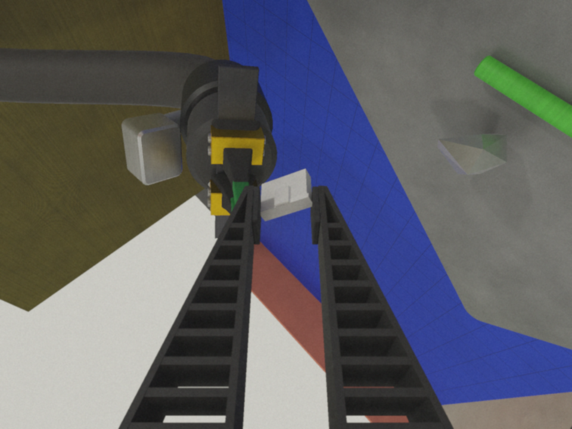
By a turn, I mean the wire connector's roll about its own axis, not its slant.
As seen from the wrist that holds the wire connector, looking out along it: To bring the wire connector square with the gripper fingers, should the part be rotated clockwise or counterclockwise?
clockwise
